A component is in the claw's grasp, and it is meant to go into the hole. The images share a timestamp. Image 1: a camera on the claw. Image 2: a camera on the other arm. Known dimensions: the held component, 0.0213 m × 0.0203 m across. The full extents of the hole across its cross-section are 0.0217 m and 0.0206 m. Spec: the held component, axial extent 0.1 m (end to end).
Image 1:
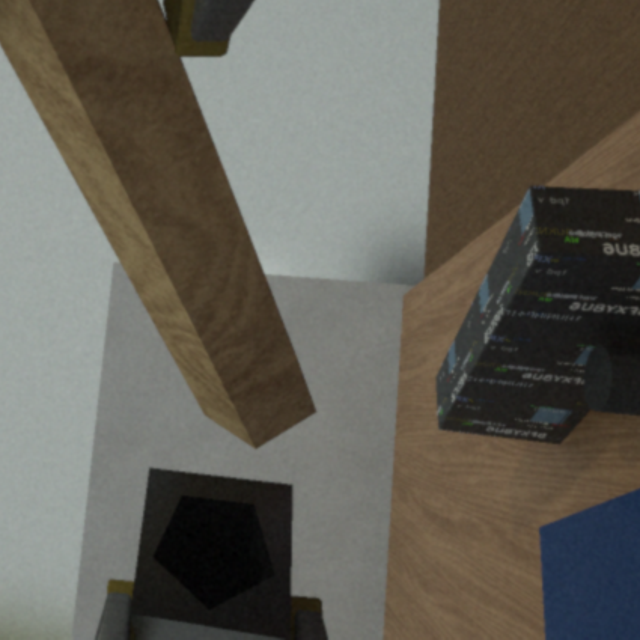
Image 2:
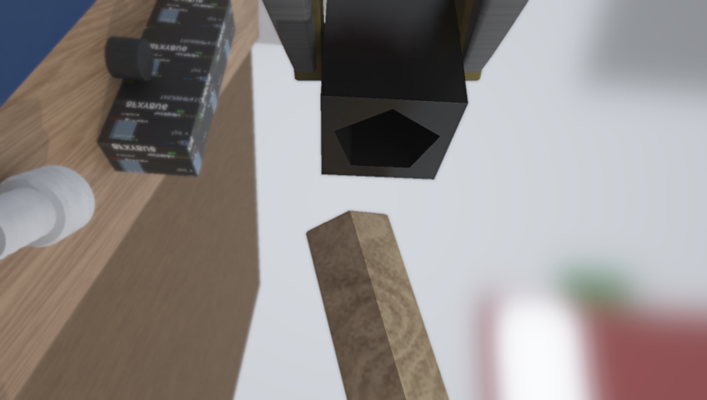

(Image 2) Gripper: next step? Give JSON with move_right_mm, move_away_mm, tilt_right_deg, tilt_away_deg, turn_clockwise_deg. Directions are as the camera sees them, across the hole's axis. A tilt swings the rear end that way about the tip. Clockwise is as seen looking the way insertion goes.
{"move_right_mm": 9.0, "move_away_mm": -26.8, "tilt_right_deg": -16, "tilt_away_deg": -4, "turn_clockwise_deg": -2}
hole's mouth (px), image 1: (214, 546)
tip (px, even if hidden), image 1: (261, 400)
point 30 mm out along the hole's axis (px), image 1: (213, 473)
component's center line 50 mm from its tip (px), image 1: (178, 221)
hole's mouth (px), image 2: (385, 143)
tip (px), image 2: (345, 226)
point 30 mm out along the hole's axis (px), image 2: (388, 283)
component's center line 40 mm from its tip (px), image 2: (392, 390)
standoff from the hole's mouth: 7.2 mm
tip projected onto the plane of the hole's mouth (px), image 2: (346, 201)
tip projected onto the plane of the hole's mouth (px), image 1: (259, 418)

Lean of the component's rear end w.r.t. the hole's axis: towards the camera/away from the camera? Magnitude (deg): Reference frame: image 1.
away, 2.6°

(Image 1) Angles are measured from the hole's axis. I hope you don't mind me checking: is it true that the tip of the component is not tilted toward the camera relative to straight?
No

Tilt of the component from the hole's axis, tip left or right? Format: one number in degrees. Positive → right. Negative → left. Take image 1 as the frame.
16.6
